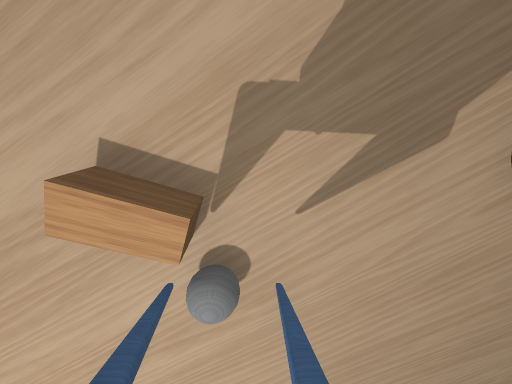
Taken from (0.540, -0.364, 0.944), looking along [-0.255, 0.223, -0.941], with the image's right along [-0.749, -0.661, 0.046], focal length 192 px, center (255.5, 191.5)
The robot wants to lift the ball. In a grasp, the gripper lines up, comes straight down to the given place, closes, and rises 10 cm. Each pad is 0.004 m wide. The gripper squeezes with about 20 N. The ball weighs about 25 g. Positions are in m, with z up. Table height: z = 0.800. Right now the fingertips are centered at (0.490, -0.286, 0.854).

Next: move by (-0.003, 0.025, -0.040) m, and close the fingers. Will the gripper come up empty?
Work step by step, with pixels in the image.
Open fingertips: (176, 267) and (250, 267)
Their height above the table: 0.014 m
Way in: clear.
The fingers overlap it by 0.020 m from their tips.
They meet a corner or a slope.
That's too steep for friction to hold.
Answer: Yes
